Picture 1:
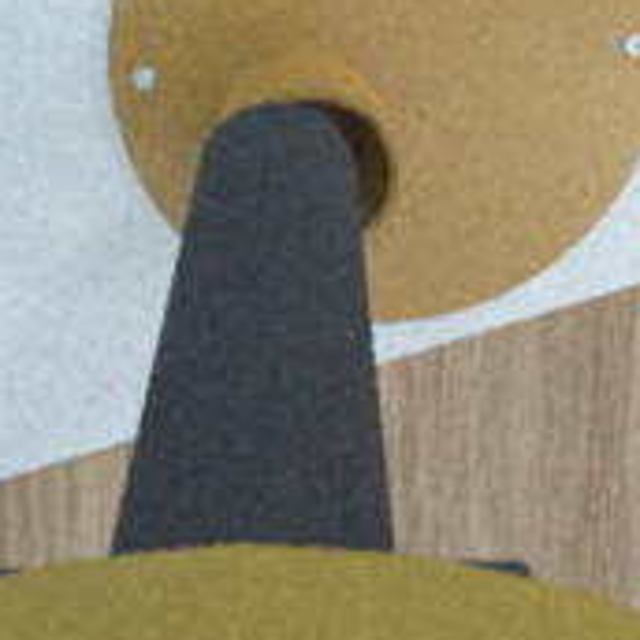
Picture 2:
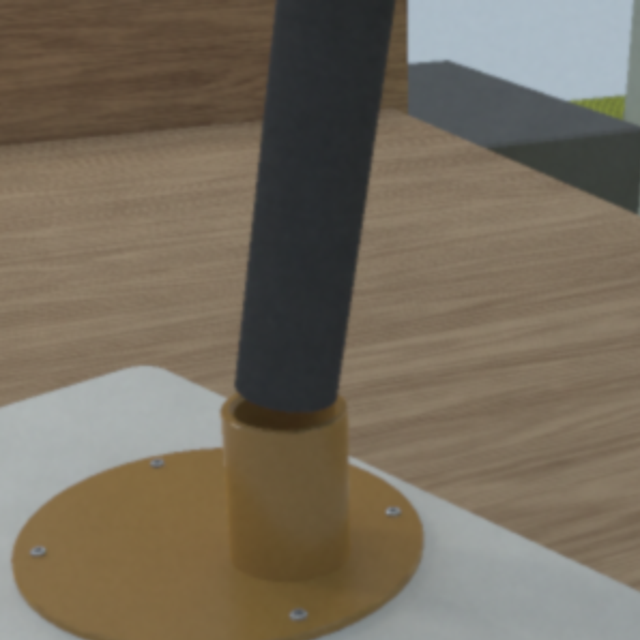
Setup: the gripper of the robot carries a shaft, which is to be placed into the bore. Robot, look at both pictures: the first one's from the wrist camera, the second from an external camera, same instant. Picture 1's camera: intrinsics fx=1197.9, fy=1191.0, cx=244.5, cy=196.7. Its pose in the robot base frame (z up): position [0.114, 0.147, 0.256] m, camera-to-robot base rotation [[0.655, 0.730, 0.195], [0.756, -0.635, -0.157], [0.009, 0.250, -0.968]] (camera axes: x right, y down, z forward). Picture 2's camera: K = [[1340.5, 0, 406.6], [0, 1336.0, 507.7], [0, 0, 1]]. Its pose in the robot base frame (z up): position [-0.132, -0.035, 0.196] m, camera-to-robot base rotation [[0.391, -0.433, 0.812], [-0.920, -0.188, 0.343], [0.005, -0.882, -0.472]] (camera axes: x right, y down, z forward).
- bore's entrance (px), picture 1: (314, 177)
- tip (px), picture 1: (276, 177)
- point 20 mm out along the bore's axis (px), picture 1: (322, 206)
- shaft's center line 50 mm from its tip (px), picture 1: (268, 315)
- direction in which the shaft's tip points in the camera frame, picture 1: [0.05, -0.39, 0.92]
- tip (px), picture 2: (286, 390)
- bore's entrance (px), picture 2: (284, 406)
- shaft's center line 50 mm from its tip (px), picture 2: (309, 204)
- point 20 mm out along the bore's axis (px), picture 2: (281, 337)
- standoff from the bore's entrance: 7.8 mm
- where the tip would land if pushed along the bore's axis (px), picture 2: (287, 417)
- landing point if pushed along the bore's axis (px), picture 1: (275, 166)

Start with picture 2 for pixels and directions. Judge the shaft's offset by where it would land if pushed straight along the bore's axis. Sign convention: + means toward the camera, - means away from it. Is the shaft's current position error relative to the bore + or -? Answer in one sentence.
The error is +.

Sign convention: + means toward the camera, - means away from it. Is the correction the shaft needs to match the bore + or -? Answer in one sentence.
The correction is -.

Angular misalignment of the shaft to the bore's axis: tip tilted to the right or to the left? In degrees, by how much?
left, 9°

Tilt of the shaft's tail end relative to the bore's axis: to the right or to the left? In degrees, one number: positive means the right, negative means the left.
9
